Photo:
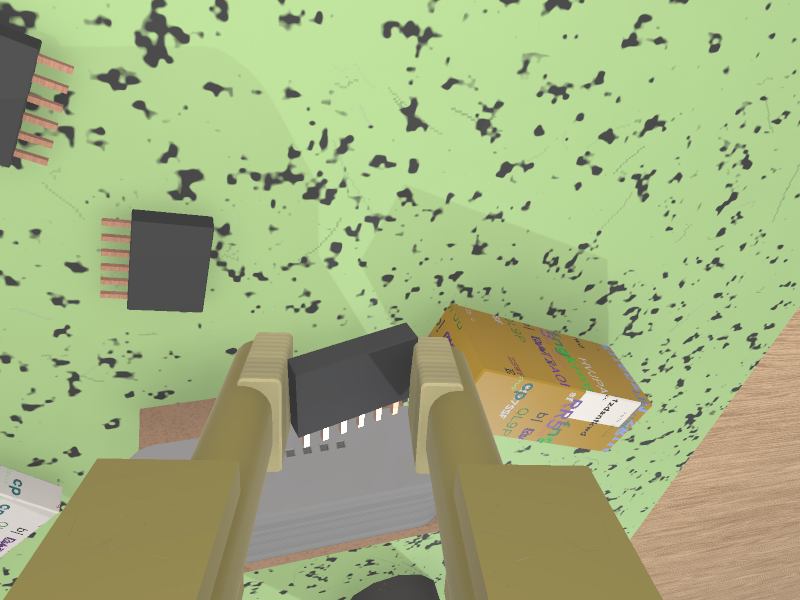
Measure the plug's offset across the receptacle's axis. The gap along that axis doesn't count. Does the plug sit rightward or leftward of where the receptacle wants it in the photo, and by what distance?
Rightward, 14 mm
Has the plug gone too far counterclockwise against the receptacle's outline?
Yes
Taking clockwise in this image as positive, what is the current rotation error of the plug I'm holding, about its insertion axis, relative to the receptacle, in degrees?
-13°
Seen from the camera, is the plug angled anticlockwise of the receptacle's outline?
Yes
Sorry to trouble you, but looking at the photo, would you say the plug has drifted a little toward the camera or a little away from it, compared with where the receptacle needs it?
toward
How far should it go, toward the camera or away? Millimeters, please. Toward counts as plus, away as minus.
-11 mm
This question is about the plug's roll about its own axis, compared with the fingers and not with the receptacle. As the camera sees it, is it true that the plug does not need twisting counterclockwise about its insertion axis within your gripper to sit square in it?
Yes
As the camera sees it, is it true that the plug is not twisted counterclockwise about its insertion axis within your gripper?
No
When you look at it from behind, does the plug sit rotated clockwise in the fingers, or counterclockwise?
counterclockwise
